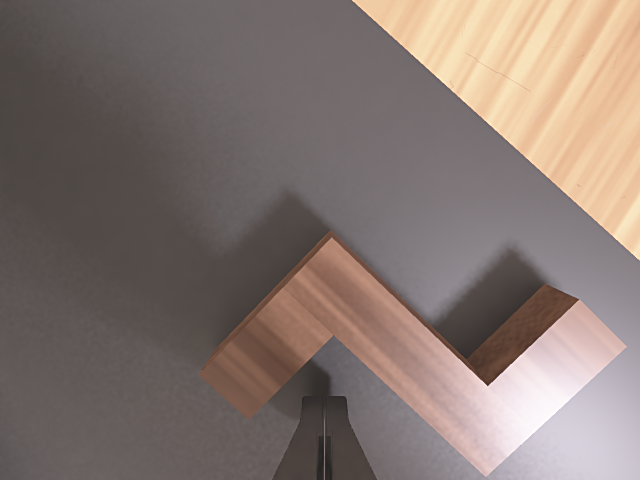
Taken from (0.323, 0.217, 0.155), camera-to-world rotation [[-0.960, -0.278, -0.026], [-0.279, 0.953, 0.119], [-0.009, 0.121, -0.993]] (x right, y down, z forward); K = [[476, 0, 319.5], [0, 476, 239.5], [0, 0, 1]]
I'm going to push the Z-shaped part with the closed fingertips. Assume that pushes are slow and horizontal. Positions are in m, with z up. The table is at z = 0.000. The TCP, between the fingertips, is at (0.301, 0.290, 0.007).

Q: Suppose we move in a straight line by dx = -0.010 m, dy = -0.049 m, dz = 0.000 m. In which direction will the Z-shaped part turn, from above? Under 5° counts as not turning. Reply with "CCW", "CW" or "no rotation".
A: CW
